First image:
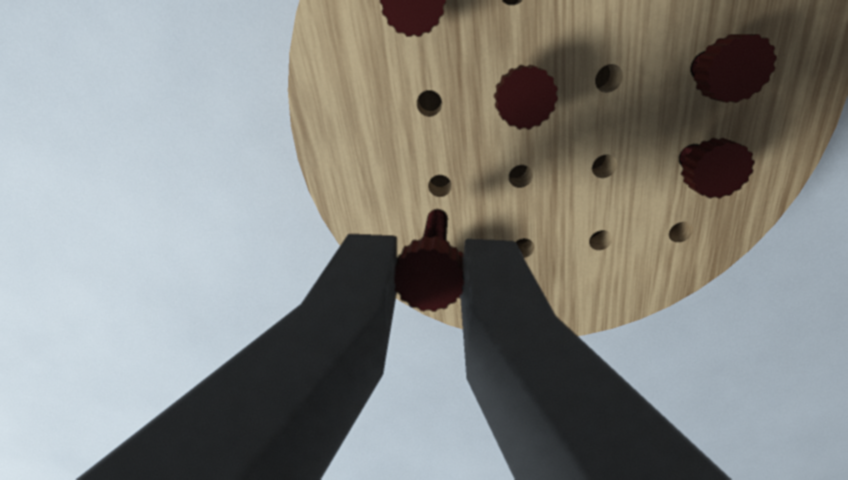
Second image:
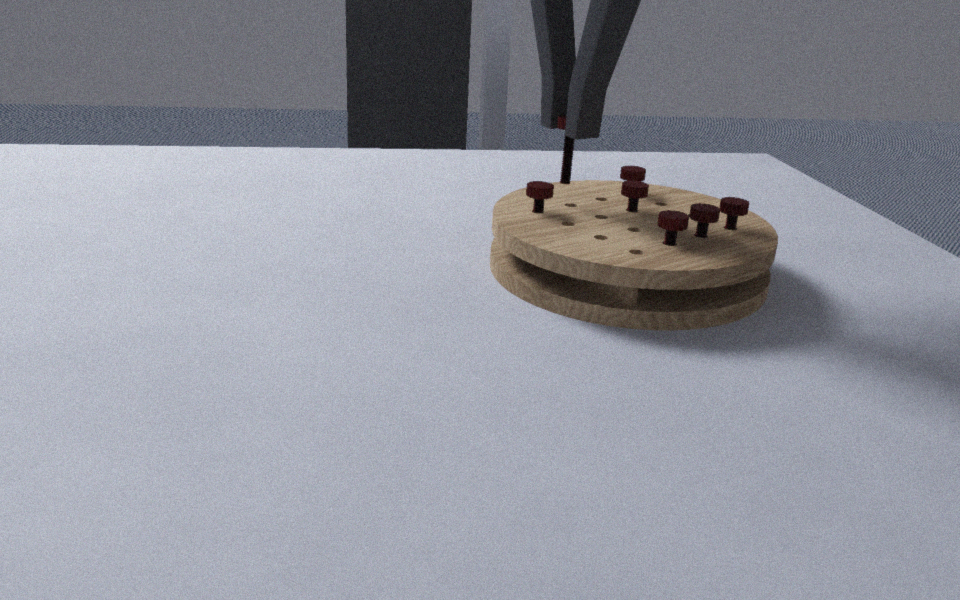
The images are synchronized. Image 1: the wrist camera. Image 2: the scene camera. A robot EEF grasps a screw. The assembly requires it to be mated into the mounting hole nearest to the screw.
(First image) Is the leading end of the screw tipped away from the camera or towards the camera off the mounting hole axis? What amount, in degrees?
Away, 3 degrees

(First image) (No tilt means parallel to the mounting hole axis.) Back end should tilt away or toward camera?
away

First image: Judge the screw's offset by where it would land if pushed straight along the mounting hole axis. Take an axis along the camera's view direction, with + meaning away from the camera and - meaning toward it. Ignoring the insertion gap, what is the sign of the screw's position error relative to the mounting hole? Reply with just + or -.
+

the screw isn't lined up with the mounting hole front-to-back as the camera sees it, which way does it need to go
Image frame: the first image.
forward, toward the camera

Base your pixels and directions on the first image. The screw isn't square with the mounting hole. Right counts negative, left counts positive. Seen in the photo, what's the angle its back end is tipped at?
2°

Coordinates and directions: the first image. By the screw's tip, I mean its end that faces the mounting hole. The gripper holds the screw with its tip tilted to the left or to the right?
The tip is tilted to the right.
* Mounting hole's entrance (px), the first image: [439, 186]
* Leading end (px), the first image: [437, 218]
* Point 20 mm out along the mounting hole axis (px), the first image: [438, 218]
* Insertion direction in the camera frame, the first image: [0.04, -0.44, 0.90]
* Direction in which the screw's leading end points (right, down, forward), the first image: [0.08, -0.40, 0.91]
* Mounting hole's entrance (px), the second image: [570, 205]
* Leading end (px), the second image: [564, 183]
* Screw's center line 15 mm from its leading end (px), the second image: [568, 150]
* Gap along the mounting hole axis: 10.6 mm
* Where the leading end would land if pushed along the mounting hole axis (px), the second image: [562, 205]
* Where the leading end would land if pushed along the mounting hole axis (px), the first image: [438, 201]

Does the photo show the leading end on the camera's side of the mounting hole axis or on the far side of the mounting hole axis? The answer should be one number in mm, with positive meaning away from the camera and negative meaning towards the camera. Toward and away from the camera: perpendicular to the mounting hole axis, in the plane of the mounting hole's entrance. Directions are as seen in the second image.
-2.2
